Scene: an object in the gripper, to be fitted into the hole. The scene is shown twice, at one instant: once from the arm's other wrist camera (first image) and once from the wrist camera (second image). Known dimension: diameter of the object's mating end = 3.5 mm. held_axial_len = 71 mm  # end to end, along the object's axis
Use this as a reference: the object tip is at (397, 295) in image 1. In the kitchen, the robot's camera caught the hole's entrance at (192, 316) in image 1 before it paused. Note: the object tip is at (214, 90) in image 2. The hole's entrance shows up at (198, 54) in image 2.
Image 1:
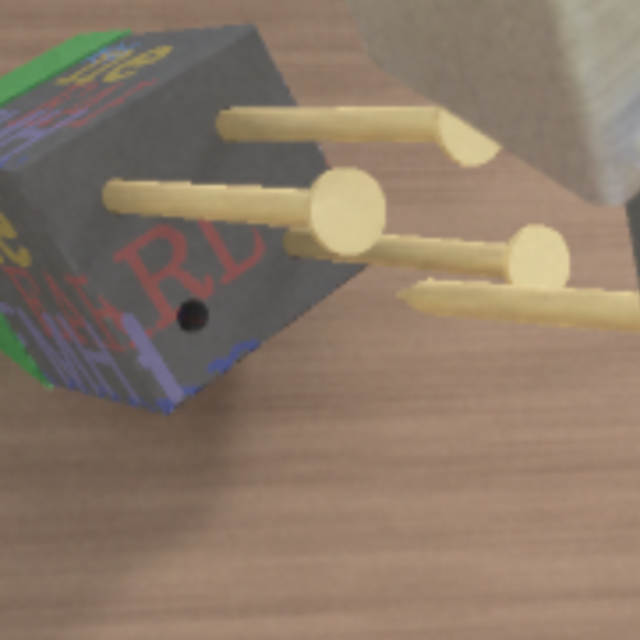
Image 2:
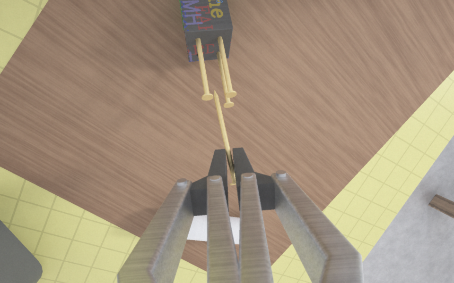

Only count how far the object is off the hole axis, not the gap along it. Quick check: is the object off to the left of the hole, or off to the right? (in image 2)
It's off to the right.
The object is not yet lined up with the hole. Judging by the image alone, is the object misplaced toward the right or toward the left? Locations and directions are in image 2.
Toward the right
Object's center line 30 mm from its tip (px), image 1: (592, 309)
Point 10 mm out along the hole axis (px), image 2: (200, 65)
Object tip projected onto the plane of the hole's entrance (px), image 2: (207, 53)
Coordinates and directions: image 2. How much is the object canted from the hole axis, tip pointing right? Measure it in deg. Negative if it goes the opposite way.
-2
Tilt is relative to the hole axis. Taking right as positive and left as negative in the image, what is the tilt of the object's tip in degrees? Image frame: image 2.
-2°
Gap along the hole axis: 3.35 cm
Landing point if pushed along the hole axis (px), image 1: (237, 274)
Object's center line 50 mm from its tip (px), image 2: (228, 153)
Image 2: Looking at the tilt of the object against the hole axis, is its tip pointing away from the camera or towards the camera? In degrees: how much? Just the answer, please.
0°
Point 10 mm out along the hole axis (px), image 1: (235, 323)
